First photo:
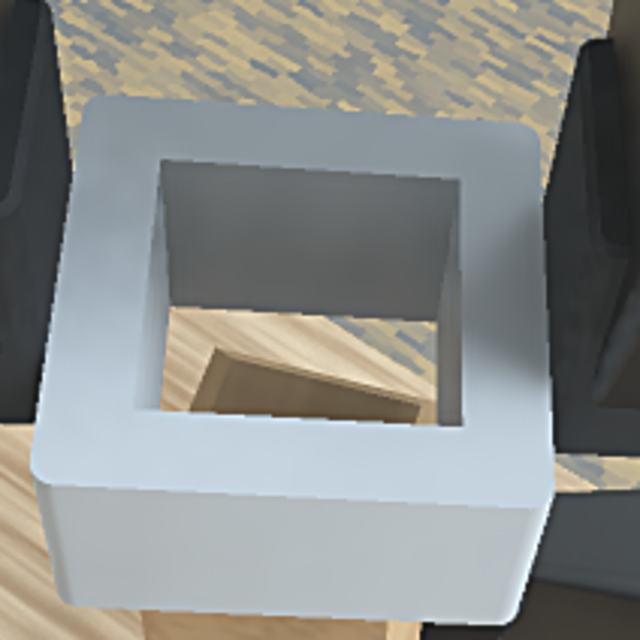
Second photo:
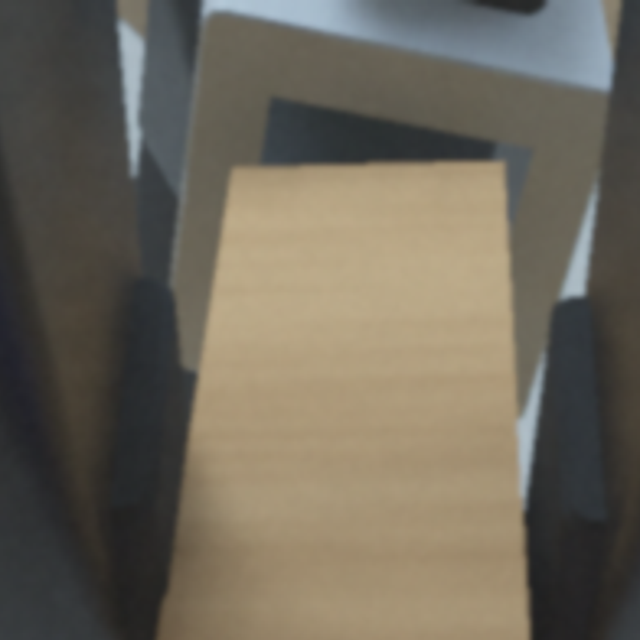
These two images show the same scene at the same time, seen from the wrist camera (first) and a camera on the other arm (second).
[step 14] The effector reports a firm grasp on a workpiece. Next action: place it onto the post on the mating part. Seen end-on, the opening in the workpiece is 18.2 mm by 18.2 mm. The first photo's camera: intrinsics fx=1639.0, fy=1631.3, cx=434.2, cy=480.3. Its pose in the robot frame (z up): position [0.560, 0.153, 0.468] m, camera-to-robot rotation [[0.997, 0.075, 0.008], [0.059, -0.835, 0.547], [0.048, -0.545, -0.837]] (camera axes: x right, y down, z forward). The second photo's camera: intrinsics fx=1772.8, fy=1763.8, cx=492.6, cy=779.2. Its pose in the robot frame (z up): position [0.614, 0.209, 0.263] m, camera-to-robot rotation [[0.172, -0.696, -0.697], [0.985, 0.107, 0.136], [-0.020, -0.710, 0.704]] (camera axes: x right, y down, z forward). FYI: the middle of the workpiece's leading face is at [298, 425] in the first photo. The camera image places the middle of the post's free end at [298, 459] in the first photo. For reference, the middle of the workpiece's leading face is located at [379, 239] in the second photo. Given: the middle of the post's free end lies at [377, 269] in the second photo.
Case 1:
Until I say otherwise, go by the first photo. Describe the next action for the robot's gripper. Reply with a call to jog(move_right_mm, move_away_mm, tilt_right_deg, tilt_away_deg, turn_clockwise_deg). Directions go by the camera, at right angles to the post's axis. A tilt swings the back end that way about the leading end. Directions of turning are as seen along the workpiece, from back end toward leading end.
jog(0.0, 0.0, -1, 2, 14)
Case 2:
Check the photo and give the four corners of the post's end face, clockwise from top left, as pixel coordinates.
[232, 357], [421, 405], [368, 569], [167, 517]
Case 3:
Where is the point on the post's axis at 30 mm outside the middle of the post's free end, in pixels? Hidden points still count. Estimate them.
[300, 146]
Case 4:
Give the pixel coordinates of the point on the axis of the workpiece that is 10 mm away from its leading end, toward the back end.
[303, 336]
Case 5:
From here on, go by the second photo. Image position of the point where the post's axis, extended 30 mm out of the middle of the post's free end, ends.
[385, 73]
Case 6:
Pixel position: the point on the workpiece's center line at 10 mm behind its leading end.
[379, 166]
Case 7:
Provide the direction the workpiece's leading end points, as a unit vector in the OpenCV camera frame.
[0.04, 0.75, -0.66]
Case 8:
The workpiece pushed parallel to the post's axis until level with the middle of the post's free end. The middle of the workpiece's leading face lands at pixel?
[377, 269]
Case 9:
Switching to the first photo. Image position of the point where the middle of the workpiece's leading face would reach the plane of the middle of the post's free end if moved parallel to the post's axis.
[298, 459]
